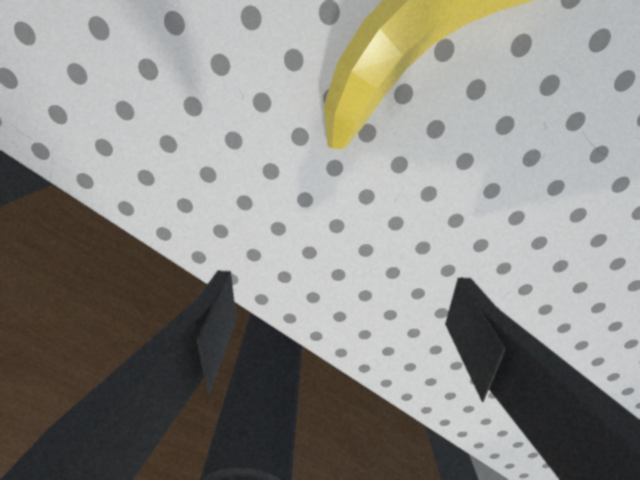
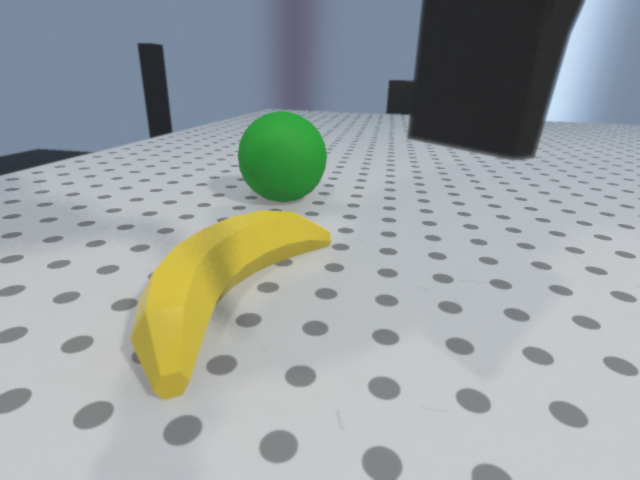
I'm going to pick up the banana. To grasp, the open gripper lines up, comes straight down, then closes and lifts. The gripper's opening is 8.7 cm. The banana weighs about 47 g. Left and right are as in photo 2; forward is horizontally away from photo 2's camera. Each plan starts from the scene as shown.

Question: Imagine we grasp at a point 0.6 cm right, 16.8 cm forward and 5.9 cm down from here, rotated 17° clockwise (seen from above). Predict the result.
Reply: The fingers miss it, and close on air.

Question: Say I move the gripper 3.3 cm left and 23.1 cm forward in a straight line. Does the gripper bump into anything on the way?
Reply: No.

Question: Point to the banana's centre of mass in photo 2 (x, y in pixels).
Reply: (230, 263)

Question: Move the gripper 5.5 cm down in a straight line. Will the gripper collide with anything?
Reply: No
